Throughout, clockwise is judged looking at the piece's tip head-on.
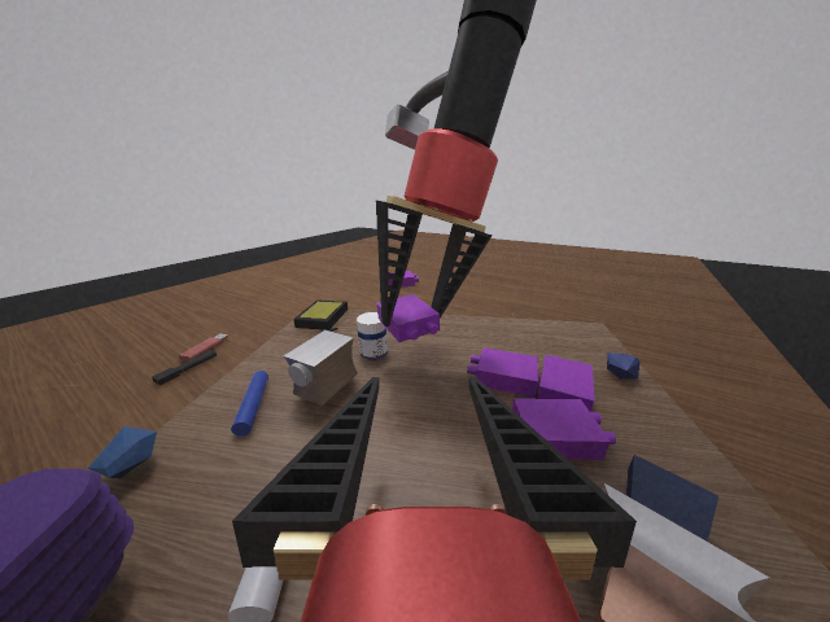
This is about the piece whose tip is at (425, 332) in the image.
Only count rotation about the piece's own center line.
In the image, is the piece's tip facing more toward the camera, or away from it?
toward
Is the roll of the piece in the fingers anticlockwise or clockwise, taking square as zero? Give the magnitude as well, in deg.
anticlockwise, 20°
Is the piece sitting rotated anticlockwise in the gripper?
yes
